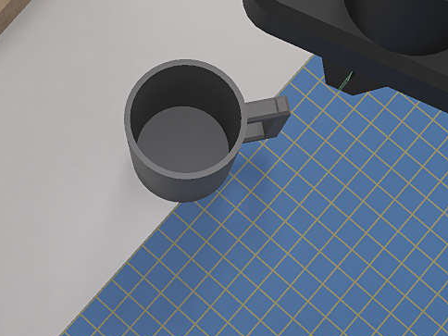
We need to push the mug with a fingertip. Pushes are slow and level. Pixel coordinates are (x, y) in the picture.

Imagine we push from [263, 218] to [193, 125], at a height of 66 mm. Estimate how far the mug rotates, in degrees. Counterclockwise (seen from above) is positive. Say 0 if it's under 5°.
0
